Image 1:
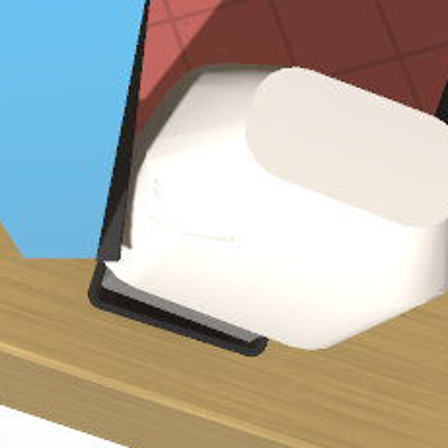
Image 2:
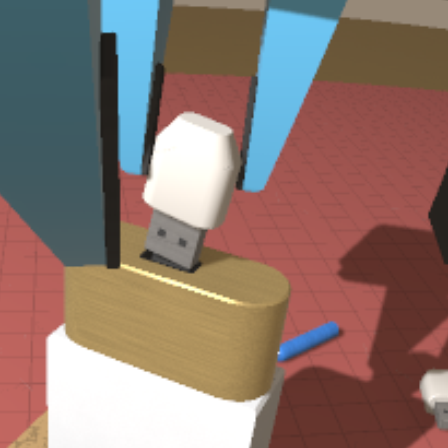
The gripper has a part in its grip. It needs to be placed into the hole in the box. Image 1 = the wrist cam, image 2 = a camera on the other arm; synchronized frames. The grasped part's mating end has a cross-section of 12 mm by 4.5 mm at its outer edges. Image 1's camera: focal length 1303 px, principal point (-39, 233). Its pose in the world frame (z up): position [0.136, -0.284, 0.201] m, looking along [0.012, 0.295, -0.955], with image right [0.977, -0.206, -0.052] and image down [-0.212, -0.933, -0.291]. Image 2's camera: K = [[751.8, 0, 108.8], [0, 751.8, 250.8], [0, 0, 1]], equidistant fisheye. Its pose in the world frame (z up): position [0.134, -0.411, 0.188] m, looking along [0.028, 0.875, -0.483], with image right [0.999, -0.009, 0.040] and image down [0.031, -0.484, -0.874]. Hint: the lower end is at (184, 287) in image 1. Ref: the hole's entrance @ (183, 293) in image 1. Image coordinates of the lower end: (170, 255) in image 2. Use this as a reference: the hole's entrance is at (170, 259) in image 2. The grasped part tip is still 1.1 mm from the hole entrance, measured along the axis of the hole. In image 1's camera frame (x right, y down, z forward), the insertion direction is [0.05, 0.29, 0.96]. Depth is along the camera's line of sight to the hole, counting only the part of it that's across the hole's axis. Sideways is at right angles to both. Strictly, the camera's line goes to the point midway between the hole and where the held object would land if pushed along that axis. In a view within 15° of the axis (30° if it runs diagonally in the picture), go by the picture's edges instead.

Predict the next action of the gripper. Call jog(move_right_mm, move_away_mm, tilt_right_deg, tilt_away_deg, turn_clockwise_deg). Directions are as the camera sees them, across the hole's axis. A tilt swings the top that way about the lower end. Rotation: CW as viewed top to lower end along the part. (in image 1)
jog(0.2, -0.1, -9, -2, -1)
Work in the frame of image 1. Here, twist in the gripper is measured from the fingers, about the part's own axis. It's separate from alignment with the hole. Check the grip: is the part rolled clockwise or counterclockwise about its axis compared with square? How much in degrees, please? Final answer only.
clockwise, 20.1°
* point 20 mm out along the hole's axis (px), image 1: (220, 212)
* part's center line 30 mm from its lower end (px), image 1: (334, 164)
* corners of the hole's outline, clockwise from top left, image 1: (113, 237), (275, 287), (256, 351), (93, 299)
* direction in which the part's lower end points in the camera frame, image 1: [-0.10, 0.26, 0.96]
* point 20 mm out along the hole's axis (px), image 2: (178, 178)
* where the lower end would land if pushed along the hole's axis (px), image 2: (170, 259)
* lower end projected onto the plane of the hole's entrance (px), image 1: (182, 291)
